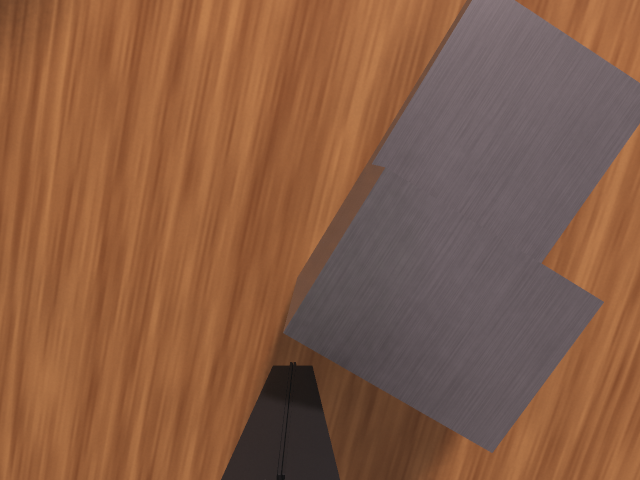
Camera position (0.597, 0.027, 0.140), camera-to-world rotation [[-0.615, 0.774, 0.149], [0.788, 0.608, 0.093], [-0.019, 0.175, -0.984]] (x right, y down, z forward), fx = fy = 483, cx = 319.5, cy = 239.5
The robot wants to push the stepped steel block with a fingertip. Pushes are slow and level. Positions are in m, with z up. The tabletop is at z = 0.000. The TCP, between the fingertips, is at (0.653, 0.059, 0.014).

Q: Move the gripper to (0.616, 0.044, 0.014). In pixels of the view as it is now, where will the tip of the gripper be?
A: (335, 250)

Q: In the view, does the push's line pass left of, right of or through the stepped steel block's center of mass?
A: Left of it

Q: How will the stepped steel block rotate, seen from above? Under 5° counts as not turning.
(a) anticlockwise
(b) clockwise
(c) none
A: b
